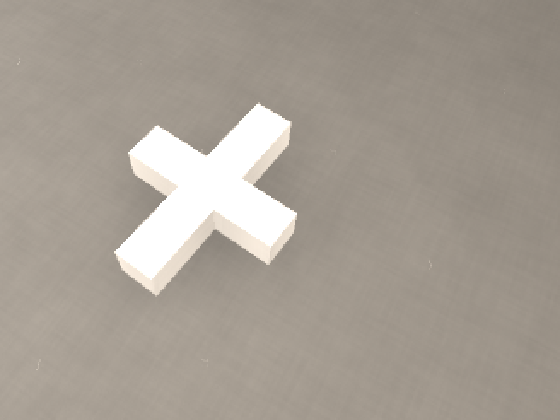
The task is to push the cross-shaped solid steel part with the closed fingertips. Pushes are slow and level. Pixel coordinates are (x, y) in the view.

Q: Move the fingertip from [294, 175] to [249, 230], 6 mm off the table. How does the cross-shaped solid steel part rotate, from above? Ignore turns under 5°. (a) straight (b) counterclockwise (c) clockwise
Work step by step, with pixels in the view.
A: In the view, it goes mostly down.
The center of mass is at [210, 192]. Projected to the push's height, it's at [211, 197].
The push's line passes right of the center of mass.
Pushing down, right of the center of mass, turns it clockwise.
Answer: c
